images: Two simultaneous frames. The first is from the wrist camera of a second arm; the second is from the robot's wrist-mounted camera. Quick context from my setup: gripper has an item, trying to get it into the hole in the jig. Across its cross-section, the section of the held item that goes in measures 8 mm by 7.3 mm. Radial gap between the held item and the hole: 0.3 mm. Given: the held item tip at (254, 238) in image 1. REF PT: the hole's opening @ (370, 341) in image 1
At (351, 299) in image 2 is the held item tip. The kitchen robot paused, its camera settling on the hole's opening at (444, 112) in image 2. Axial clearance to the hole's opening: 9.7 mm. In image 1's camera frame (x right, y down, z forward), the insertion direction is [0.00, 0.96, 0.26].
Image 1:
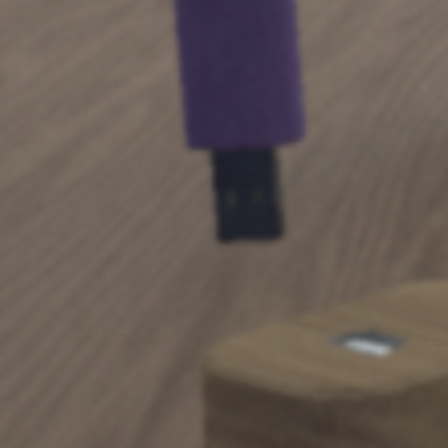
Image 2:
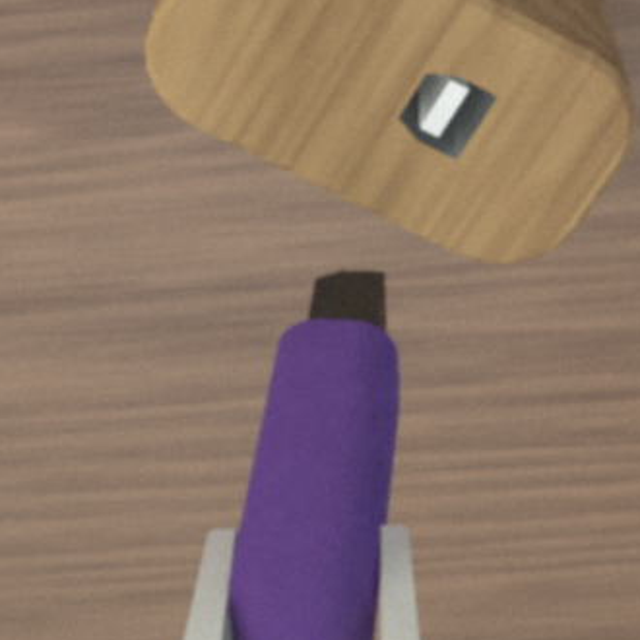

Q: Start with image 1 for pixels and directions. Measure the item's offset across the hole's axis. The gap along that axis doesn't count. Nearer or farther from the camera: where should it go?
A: nearer

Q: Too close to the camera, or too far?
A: Too far.

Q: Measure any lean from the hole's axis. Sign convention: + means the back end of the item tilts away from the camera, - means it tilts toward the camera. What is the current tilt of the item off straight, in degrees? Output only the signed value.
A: +6.2

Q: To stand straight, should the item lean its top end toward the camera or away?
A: toward

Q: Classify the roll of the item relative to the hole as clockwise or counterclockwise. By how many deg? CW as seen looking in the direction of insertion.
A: 30.6° counterclockwise

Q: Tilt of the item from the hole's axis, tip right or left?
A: right

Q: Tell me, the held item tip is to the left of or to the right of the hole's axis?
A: left

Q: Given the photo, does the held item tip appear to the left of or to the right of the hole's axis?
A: left
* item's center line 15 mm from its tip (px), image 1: (244, 121)
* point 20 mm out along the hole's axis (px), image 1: (371, 182)
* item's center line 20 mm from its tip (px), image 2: (330, 430)
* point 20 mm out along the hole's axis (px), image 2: (452, 205)
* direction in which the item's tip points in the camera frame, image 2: [0.09, -0.50, 0.86]
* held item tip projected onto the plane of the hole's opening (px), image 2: (352, 251)
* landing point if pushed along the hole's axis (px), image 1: (254, 311)
